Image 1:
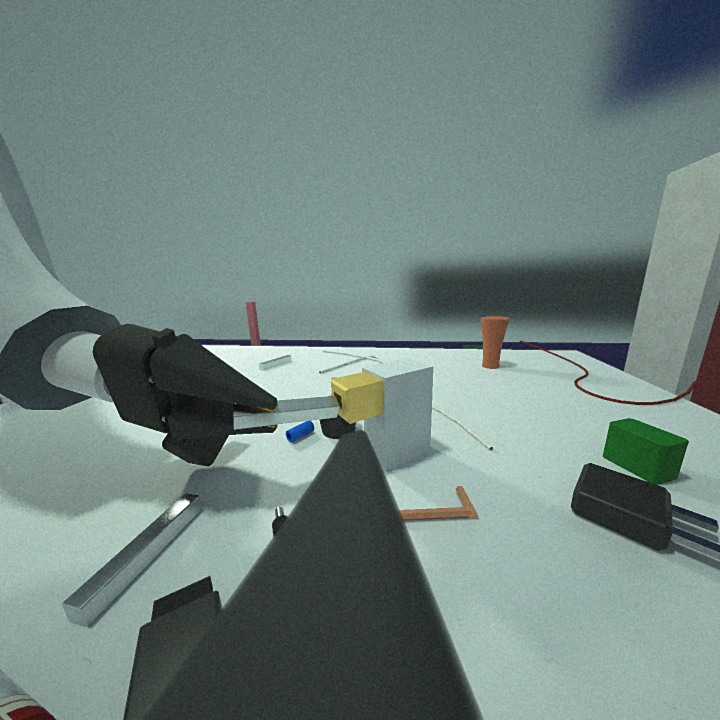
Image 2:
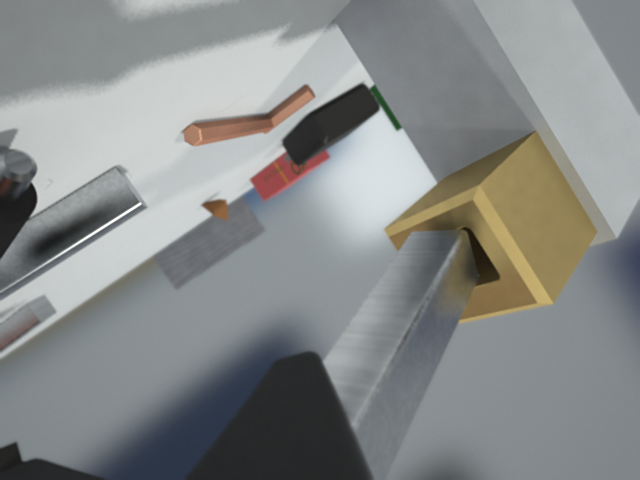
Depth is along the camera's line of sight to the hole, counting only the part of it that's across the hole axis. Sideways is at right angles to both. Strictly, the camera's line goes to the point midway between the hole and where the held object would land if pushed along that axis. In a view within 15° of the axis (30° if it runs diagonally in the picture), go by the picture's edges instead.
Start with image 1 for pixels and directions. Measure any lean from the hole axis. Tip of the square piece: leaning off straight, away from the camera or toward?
Toward

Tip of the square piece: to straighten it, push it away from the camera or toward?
Away

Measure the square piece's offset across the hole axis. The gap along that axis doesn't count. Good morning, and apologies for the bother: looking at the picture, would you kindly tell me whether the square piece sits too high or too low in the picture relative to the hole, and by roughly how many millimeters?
Too low, by 2.9 mm

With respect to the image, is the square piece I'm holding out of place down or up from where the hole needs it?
down

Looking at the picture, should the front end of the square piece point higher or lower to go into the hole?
higher

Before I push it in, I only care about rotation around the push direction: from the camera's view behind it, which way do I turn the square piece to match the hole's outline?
Counterclockwise

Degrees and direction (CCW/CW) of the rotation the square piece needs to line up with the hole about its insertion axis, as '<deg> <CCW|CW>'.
22 CCW
